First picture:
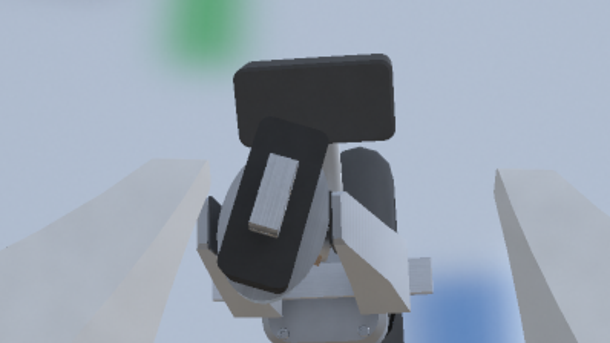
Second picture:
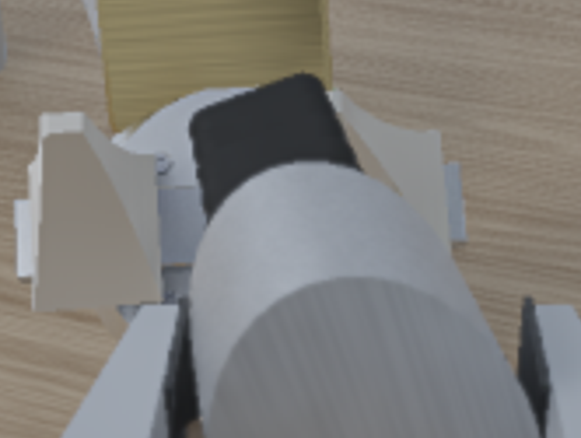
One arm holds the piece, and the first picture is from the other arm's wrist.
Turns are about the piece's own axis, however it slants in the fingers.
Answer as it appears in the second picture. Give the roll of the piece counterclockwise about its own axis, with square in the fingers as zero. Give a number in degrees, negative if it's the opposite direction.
17.0

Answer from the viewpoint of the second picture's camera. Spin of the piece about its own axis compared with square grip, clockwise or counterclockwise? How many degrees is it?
counterclockwise, 17.0°

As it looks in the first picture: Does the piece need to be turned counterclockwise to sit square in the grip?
yes

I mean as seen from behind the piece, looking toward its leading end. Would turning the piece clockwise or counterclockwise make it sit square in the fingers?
clockwise
